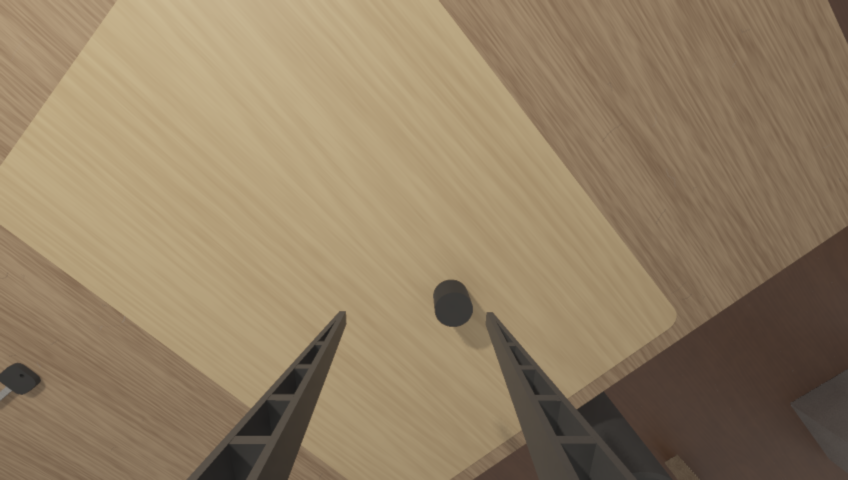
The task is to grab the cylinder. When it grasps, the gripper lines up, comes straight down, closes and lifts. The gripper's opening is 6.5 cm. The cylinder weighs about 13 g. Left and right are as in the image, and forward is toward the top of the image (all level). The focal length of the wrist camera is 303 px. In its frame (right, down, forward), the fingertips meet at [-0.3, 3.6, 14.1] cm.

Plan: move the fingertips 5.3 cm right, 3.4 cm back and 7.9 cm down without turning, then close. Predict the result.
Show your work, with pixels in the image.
Open fingertips: [444, 302] and [530, 302]
Their height above the table: 1.7 cm
Way in: a finger hits the cylinder at [444, 310].
Answer: A finger hits the cylinder on the way in.

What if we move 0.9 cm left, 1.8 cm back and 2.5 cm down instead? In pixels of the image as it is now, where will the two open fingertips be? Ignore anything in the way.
[342, 323] and [458, 324]

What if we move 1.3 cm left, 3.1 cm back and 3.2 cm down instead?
[341, 336] and [450, 336]
